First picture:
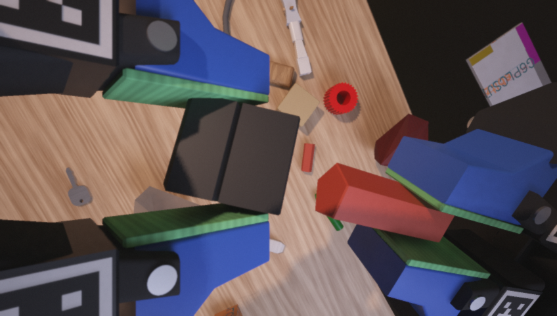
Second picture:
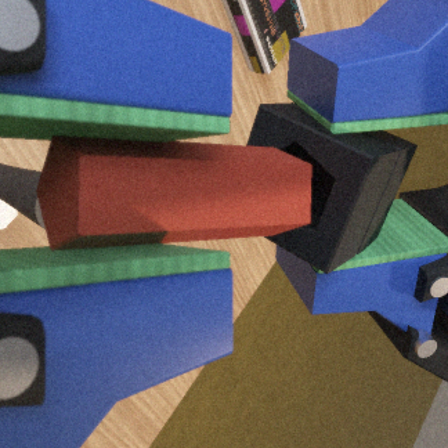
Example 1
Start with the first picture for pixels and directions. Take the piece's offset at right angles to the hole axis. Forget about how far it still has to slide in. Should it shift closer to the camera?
No

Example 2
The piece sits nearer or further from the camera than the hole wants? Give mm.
Nearer, 4 mm.

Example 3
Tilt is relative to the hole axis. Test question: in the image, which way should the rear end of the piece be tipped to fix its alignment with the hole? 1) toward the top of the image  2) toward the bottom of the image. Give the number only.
1

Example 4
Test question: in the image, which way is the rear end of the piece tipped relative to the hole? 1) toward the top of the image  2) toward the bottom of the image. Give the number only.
2

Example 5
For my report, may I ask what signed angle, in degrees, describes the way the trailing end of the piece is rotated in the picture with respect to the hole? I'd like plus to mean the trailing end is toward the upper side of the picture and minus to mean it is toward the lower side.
-2°

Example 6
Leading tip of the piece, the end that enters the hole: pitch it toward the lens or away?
Away

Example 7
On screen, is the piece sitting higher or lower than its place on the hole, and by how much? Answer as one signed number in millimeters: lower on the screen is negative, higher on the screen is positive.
-2 mm

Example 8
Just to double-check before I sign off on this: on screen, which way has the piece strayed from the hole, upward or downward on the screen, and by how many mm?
Downward, 2 mm
